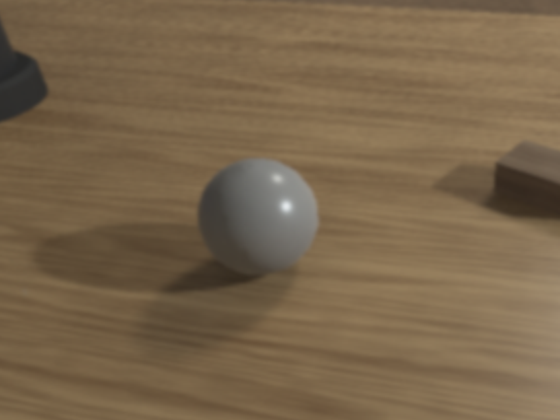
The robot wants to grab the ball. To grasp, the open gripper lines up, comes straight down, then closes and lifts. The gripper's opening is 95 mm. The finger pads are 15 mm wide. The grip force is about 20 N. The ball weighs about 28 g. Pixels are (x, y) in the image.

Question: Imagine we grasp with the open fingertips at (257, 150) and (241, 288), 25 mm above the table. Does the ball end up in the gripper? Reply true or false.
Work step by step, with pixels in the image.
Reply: Way in: clear.
The fingers overlap it by 19 mm from their tips.
Width at the pads: 43 mm
Once gripped, the pads press on it about 10° from head-on.
Weight: about 28 g
Center of mass: (259, 216), 3 mm horizontally from the middle of where it's gripped
The pads can hold that.
Answer: true
